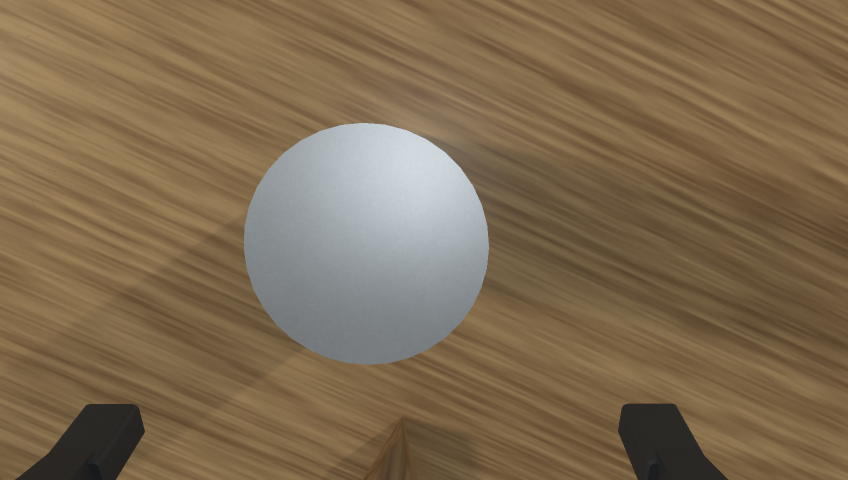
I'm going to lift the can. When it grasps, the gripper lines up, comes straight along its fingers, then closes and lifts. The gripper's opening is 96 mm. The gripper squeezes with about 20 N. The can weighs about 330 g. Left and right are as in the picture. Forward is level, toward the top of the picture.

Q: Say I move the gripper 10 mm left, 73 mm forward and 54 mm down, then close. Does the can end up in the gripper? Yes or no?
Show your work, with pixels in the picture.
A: Open fingertips: [180, 74] and [535, 72]
Their height above the table: 114 mm
Way in: clear.
Between the pads: nothing. They close 9 mm to the side of it.
Answer: No
